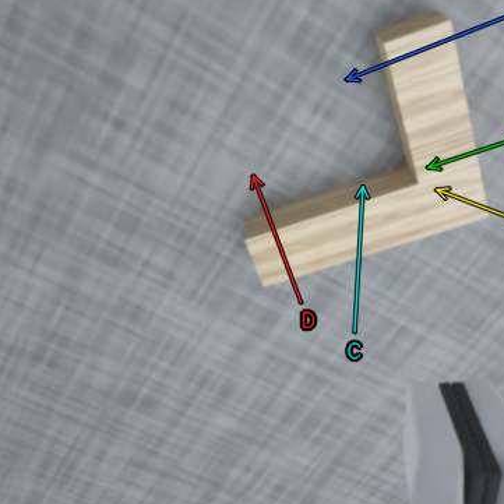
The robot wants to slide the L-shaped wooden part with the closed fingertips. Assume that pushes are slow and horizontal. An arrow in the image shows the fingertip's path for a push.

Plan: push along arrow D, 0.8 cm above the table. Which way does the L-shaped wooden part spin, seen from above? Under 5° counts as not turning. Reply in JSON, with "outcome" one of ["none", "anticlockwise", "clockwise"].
{"outcome": "clockwise"}
